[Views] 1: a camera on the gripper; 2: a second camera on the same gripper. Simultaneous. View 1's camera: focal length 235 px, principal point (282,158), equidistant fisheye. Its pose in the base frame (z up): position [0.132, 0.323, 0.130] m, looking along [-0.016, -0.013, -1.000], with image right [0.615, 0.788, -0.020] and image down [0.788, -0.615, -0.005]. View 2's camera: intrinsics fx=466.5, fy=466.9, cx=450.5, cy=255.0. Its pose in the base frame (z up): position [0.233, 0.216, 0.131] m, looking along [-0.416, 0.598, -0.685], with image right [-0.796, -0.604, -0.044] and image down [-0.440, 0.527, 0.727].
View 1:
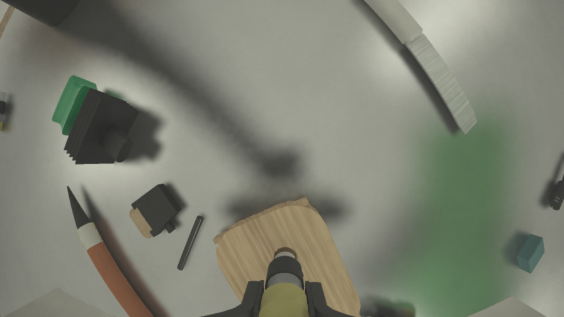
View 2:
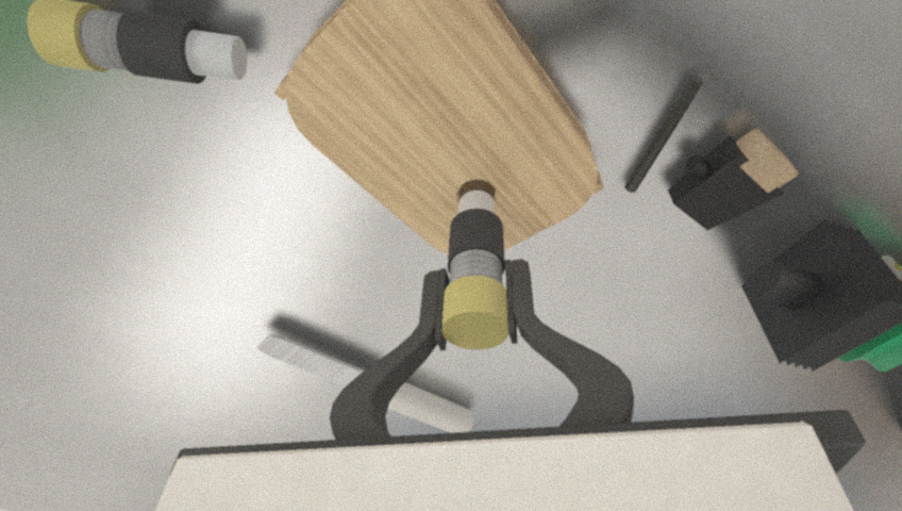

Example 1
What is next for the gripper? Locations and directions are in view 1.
It's lined up and straight, so slide it straight in.

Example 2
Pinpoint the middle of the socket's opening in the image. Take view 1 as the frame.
(285,257)

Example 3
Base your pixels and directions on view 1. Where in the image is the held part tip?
(285,260)

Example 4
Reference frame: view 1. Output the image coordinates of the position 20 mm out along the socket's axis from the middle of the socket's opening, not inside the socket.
(284,275)

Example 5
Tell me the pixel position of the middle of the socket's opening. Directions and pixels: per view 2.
(476,195)

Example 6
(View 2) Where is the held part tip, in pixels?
(476,203)

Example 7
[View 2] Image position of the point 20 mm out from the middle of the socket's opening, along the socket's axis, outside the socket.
(476,239)

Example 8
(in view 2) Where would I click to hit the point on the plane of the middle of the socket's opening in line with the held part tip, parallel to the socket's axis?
(476,195)

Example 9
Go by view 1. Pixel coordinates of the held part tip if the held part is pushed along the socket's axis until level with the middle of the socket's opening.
(285,257)
